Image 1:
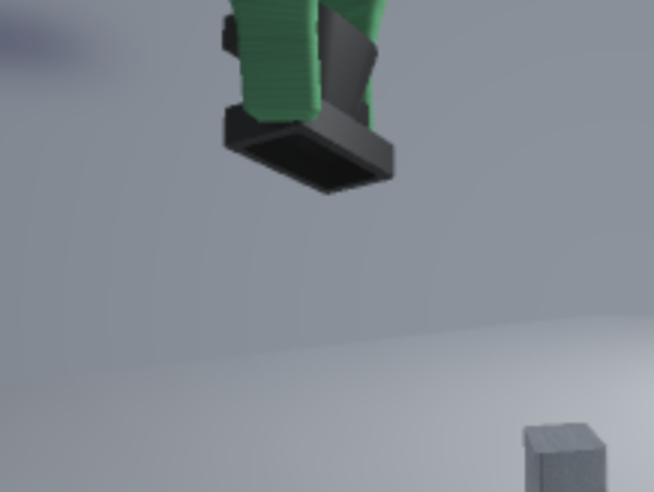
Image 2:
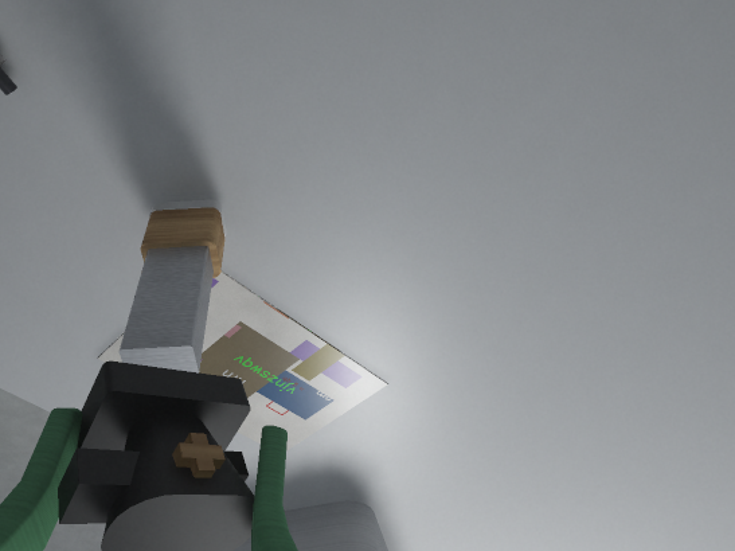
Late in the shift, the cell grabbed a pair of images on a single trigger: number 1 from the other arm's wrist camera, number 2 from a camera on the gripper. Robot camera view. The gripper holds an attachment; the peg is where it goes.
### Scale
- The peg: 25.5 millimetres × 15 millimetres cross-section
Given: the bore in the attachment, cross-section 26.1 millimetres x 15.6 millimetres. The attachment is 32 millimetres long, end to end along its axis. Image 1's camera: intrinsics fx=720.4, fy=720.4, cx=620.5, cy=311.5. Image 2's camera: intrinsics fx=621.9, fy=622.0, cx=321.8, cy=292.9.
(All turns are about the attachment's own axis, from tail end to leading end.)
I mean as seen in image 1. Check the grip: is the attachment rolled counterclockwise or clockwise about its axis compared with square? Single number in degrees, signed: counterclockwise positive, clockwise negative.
23

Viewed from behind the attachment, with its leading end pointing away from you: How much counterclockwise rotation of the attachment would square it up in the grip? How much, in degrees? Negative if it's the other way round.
23

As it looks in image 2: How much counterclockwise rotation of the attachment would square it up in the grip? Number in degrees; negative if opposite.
23

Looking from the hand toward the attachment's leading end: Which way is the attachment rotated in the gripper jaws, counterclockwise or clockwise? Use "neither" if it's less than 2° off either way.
Clockwise
